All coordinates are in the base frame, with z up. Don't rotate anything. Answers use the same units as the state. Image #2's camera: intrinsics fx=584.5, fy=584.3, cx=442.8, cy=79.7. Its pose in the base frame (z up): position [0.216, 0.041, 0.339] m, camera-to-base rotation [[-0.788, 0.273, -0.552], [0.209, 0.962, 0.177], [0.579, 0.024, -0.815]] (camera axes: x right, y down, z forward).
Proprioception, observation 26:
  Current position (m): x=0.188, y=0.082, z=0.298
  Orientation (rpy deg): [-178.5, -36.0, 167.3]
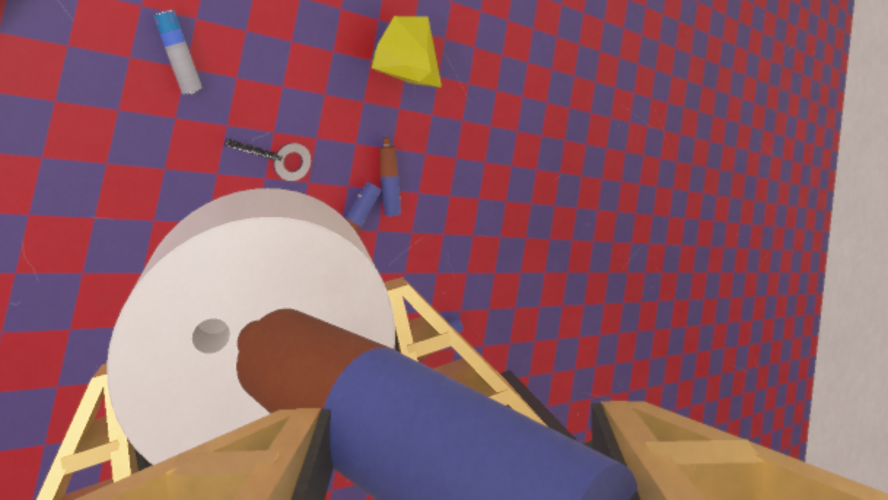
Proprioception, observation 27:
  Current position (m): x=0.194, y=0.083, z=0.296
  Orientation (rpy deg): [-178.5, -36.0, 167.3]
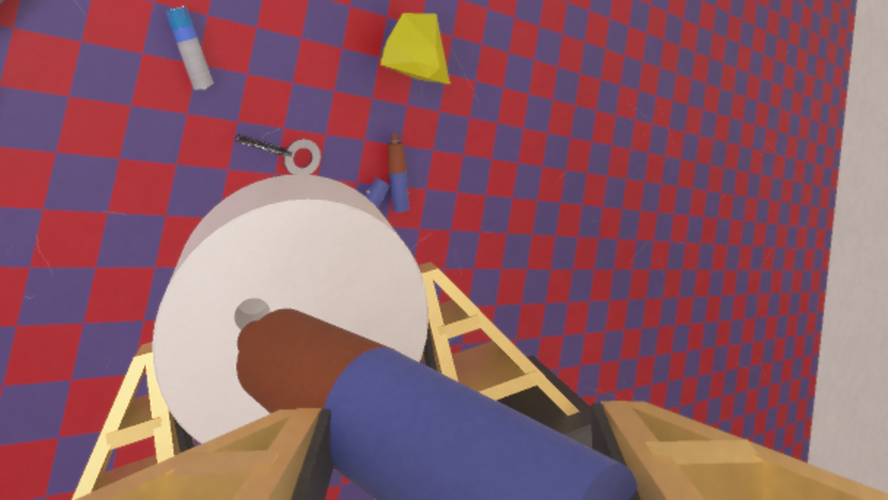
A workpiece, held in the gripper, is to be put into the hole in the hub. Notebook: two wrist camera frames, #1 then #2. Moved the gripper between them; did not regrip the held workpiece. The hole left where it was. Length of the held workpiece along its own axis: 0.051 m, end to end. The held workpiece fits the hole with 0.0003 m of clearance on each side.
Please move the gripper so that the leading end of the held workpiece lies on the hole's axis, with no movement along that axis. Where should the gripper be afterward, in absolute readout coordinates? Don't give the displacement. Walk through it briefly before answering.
Now at x=0.194, y=0.083, z=0.296
Move by x=0.001, y=0.002, z=0.000
x: 0.194 + 0.001 = 0.195
y: 0.083 + 0.002 = 0.085
z: 0.296 + 0.000 = 0.296
=> x=0.195, y=0.085, z=0.296
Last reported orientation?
[-178.5, -36.0, 167.3]
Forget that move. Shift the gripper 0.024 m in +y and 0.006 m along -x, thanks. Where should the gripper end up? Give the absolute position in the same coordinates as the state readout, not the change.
x=0.188, y=0.107, z=0.296
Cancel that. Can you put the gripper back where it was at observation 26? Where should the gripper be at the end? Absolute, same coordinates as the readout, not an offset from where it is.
x=0.188, y=0.082, z=0.298
